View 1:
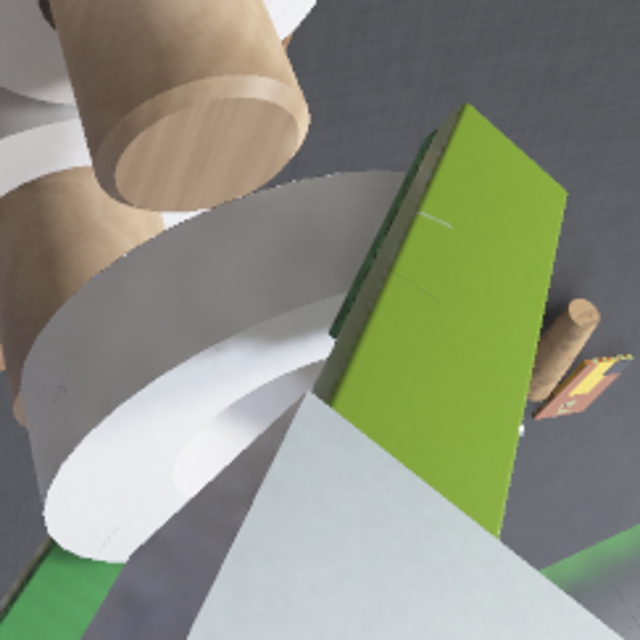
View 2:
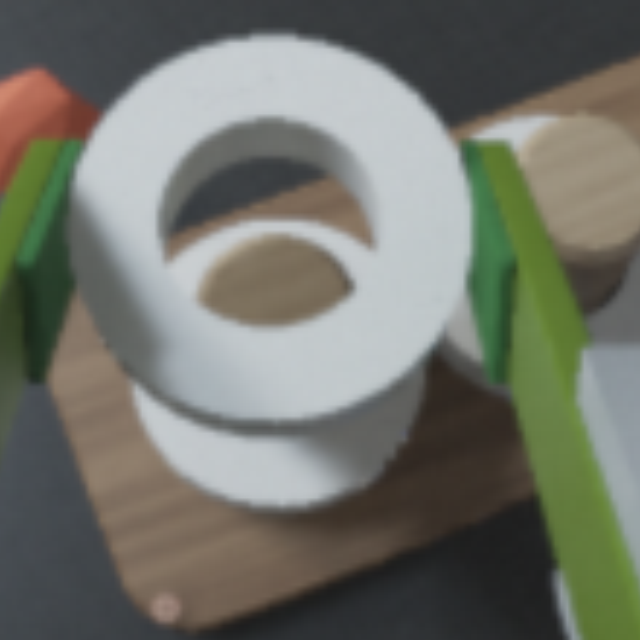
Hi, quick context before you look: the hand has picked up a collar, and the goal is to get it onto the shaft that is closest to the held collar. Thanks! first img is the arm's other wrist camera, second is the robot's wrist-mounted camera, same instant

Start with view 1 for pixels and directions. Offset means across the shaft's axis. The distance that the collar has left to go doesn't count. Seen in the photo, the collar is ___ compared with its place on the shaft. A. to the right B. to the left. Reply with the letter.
A

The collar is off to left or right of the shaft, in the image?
Right

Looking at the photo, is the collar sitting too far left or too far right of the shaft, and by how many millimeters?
Too far right, 1.1 mm
